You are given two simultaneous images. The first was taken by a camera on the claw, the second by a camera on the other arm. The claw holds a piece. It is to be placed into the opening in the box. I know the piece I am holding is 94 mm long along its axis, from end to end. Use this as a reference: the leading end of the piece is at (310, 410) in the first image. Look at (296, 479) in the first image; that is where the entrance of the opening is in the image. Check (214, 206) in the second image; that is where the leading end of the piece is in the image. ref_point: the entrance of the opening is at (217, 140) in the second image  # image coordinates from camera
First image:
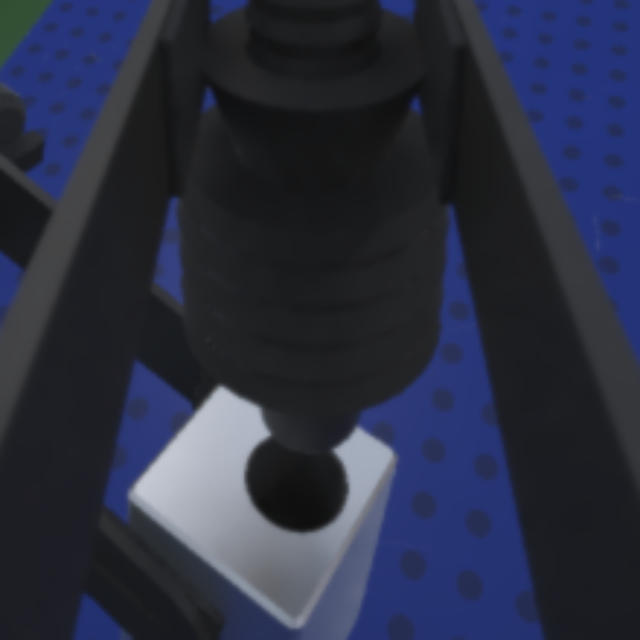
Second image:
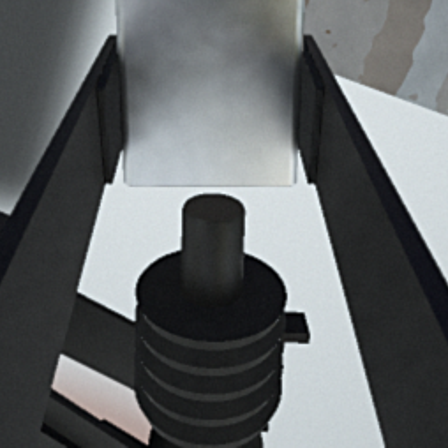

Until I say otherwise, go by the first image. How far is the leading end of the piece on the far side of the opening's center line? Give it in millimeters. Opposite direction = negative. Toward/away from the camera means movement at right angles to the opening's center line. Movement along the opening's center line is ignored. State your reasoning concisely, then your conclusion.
The first image: tip at (310, 410), opening at (296, 479)
The second image: tip at (214, 206), opening at (217, 140)
Let g be the gap along the axis, d the offset away from the first image's camera, and s the offset to the right in the first image
s ≈ 0.2 mm
In the first image it looks 10.4 mm out along the axis: 0.57 g + 0.82 d = 10.4
In the second image it looks 17.1 mm out along the axis: 0.9 g + 0.16 d - 0.42 s = 17.1
Solving: g = 19.2 mm, d = -0.7 mm
Answer: -0.7
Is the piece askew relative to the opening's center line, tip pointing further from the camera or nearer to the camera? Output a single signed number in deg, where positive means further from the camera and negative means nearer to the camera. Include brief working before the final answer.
If it were straight, the piece would be seen about 38° from end-on
It's seen about 40° from end-on
Its back end leans 40 - 38 = 2° further from the camera, so its tip points nearer to the camera
Answer: -2
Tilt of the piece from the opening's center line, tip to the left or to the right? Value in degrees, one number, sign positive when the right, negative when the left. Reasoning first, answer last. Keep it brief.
Tip at (310, 410)
50 mm back along its center line: (312, 166)
If it were straight, that would be at (352, 176)
The difference has a component of 41.9 px to the left
At about 6.82 px/mm, that's 41.9 / 6.82 = 6.1 mm
Its back end leans asin(6.1 / 50) = 7° that way, so its tip points to the right
Answer: 7
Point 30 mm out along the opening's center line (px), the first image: (318, 361)
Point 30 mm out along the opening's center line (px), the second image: (216, 242)
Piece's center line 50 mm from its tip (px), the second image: (208, 376)
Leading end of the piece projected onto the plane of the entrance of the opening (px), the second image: (214, 139)
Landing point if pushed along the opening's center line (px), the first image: (296, 484)
